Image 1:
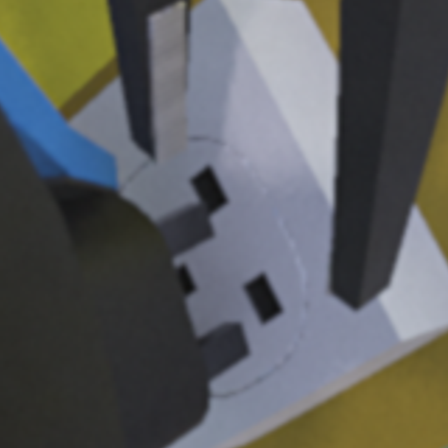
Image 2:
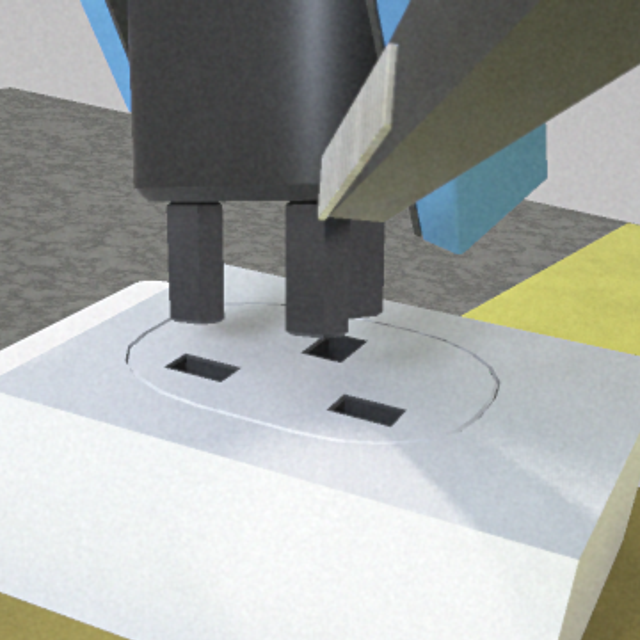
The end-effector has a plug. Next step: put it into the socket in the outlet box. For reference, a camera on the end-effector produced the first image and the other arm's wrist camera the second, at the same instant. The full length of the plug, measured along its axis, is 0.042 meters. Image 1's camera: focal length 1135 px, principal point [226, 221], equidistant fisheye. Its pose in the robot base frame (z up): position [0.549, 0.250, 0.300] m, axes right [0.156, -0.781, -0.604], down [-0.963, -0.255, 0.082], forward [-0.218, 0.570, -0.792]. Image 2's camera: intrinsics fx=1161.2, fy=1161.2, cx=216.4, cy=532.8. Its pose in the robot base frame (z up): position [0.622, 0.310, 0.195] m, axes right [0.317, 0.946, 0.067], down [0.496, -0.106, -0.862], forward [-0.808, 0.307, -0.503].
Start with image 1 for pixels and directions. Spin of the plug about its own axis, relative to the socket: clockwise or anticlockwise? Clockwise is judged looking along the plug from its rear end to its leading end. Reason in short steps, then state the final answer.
Across its leading end, its midline runs from [160, 206] to [205, 353]
Matched to the socket, that would run from [140, 215] to [226, 347]
So it's rolled about 24° clockwise
Answer: clockwise
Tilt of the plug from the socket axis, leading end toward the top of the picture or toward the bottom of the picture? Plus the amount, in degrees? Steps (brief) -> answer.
Leading end at [183, 281]
10 mm back along its center line: [145, 302]
If it were straight, that would be at [146, 288]
The difference has a component of 13.4 px toward the bottom of the picture
At about 5.79 px/mm, that's 13.4 / 5.79 = 2.3 mm
Its rear end leans asin(2.3 / 10) = 13° that way, so its leading end points toward the top of the picture
Answer: up, 13°
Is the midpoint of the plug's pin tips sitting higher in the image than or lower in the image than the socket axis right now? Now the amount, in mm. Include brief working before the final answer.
Leading end at [183, 281], socket at [200, 269]
Gap along the axis ≈ 5.1 mm
Pushed straight in, it lands at [201, 277]
Its miss has a component of 8.8 px toward the bottom of the picture
Scale that way ≈ 5.48 px/mm
Offset = 8.8 / 5.48 = 1.6 mm
Answer: lower, 1.6 mm
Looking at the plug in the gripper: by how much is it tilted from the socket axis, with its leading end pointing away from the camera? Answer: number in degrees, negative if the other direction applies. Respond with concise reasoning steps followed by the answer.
Leading end at [183, 281]
10 mm back along its center line: [145, 302]
If it were straight, that would be at [146, 288]
The difference has a component of 4.4 px further from the camera
At about 4.29 px/mm, that's 4.4 / 4.29 = 1.0 mm
Its rear end leans asin(1.0 / 10) = 6° that way, so its leading end points nearer to the camera
Answer: -6
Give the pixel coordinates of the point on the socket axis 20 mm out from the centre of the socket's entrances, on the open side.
[126, 282]
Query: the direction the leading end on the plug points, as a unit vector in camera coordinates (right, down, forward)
[0.62, -0.32, 0.71]
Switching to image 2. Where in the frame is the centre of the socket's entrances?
[312, 364]
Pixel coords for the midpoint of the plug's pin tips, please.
[309, 322]
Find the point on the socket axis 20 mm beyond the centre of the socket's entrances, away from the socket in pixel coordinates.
[331, 208]
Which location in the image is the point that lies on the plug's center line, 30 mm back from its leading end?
[310, 69]
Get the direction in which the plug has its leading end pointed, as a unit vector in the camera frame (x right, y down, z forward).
[0.02, 0.96, 0.28]
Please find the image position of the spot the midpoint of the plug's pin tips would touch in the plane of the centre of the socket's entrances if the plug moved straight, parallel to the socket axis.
[305, 359]
